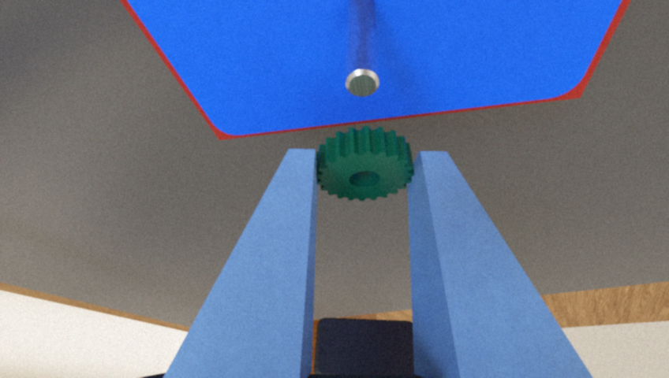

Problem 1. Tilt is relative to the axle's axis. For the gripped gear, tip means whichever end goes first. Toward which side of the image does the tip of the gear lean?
Left

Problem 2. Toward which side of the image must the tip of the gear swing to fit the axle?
Right

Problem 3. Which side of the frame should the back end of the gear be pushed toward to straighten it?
Left

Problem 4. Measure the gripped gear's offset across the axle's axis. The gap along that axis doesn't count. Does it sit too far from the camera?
Yes.

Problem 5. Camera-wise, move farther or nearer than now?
Nearer

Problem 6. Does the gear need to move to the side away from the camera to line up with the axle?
No

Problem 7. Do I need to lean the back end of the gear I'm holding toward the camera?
Yes.

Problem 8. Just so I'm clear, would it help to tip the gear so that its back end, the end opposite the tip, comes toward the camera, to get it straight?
Yes
